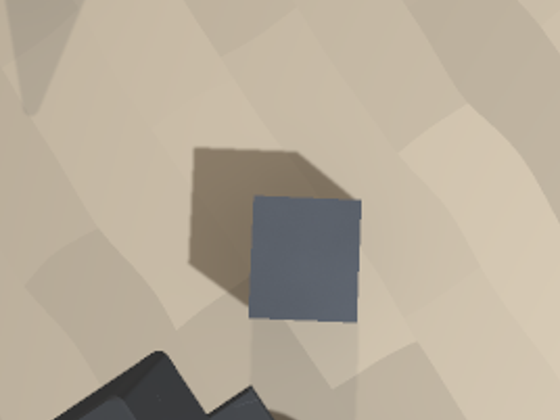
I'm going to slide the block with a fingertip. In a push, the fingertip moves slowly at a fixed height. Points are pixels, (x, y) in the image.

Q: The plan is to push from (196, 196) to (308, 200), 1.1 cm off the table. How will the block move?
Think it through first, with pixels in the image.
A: In the image, it goes mostly right.
The center of mass is at (304, 257).
The push's line passes above the center of mass.
Pushing right, above the center of mass, turns it clockwise.
Answer: It slides, and turns clockwise by about 35° (seen from above).
